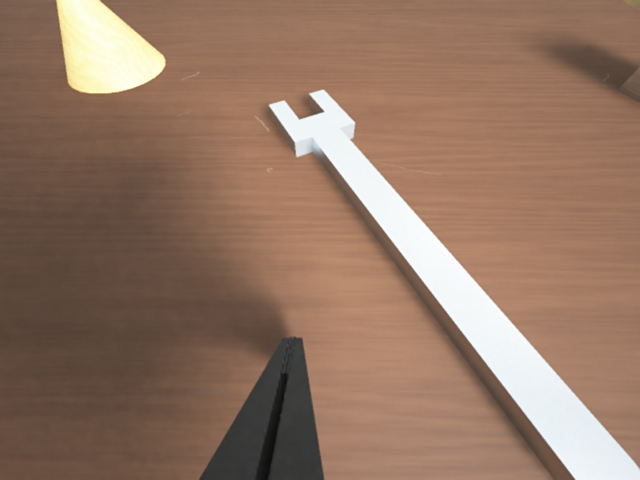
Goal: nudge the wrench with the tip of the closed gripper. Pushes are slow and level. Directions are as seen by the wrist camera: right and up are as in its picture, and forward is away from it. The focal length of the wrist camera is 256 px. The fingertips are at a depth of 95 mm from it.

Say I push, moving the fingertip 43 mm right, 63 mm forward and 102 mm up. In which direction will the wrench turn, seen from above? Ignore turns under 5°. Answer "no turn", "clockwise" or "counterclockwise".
clockwise
